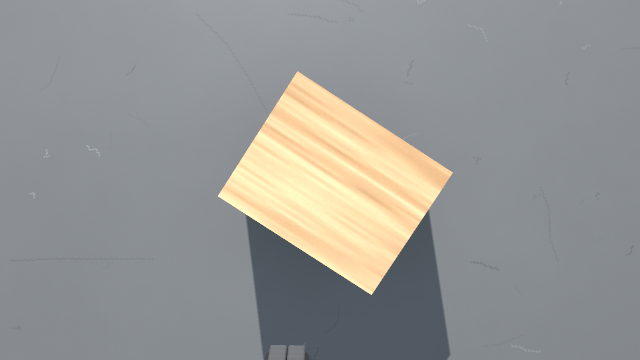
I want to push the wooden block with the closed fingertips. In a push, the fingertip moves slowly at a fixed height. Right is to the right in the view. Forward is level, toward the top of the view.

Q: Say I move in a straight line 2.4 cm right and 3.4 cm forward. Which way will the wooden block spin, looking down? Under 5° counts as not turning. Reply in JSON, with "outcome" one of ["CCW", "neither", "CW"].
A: {"outcome": "CCW"}

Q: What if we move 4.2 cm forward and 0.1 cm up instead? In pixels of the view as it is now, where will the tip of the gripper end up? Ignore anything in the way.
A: [286, 226]

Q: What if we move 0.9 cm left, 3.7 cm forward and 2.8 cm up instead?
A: [244, 261]
